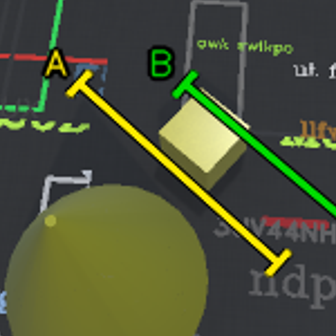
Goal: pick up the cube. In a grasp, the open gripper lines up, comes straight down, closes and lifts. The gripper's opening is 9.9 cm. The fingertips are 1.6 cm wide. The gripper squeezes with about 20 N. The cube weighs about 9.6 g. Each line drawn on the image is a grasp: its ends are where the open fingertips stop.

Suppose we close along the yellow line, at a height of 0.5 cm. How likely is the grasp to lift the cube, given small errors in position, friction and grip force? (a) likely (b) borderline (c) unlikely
a
